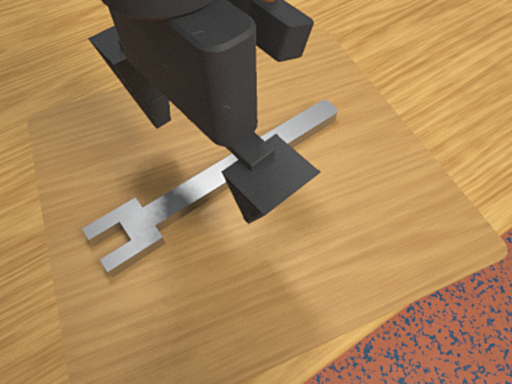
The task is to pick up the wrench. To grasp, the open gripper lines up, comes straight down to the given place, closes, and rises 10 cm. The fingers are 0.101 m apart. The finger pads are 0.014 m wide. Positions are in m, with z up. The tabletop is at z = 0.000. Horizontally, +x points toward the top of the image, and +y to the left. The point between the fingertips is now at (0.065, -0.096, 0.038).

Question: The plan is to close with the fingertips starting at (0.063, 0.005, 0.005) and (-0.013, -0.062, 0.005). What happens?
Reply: It swings in the fingers, since they grip too far from its center of mass.
